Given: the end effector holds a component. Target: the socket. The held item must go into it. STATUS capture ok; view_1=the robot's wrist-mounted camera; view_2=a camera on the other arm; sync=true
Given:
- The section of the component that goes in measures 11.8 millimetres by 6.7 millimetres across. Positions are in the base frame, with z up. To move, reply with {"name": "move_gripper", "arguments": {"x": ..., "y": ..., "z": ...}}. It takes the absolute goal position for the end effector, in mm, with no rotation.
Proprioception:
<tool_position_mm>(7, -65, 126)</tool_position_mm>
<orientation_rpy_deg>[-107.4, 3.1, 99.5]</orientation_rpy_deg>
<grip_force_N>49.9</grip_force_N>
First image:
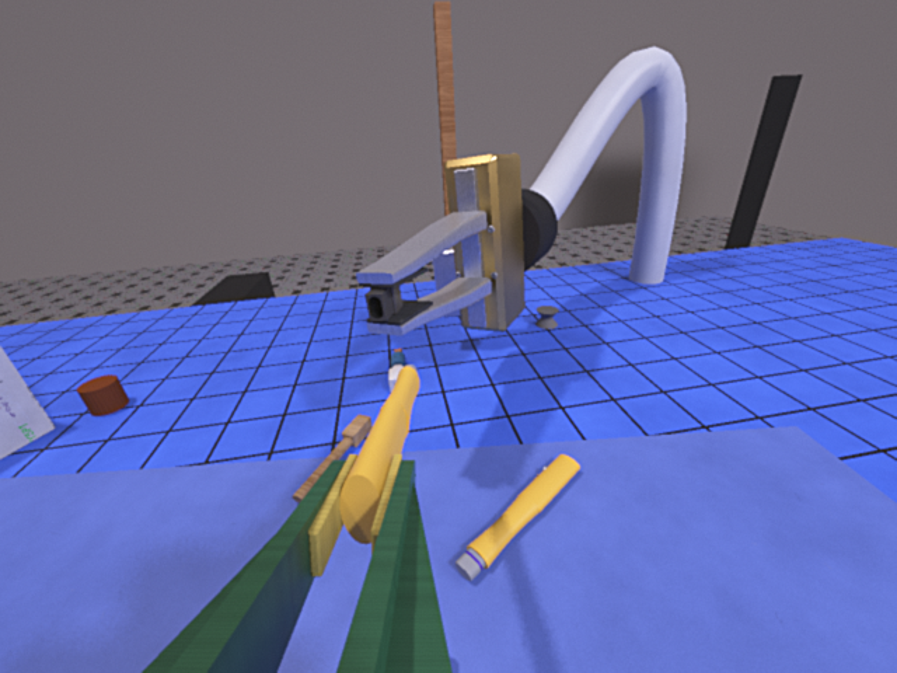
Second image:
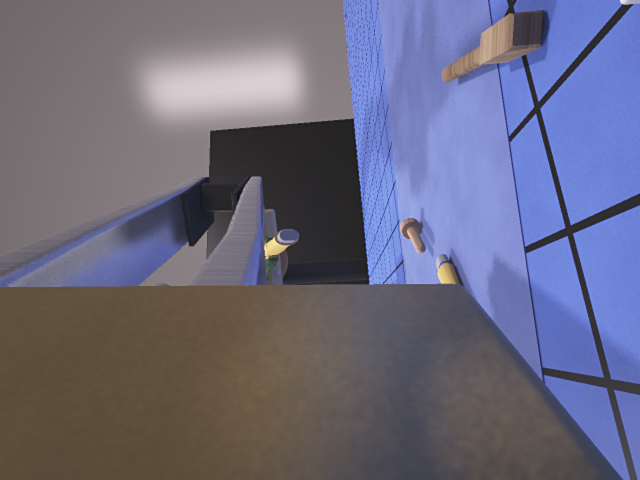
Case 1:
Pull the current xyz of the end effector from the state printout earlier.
(7, -65, 126)
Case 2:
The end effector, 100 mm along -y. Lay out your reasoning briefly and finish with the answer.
Now at (7, -65, 126)
Move by (0, -100, 0)
x: 7 + 0 = 7
y: -65 - 100 = -165
z: 126 + 0 = 126
So: {"name": "move_gripper", "arguments": {"x": 7, "y": -165, "z": 126}}
